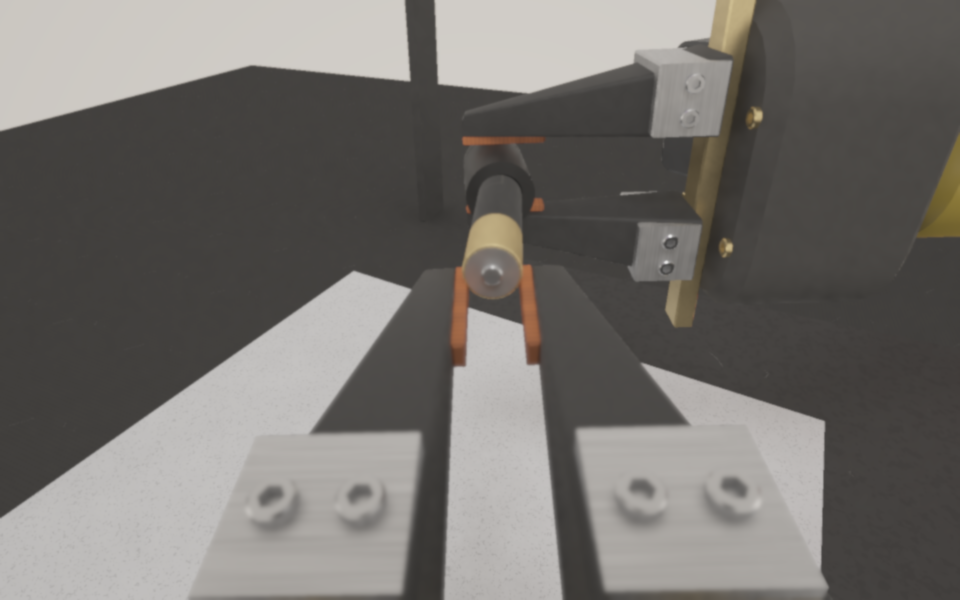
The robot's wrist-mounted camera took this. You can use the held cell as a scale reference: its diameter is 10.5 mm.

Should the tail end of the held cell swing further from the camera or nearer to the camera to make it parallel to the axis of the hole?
Further
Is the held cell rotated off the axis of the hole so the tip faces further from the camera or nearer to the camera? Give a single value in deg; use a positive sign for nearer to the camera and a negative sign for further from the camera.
-4
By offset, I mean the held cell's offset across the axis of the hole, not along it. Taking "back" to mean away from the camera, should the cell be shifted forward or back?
back
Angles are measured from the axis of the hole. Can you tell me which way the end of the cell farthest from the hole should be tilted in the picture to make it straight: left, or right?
Right
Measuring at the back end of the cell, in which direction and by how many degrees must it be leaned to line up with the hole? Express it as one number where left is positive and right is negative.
-6°
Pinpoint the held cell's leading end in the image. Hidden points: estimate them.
[499, 195]
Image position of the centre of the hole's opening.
[500, 196]
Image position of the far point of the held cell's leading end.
[504, 215]
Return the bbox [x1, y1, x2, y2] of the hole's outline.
[478, 174, 522, 216]
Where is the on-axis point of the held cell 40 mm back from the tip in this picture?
[493, 263]
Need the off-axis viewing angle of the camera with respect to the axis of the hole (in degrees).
21 degrees
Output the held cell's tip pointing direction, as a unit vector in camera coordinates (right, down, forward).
[0.06, -0.47, 0.88]
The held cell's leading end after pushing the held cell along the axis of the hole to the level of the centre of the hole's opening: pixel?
[497, 187]
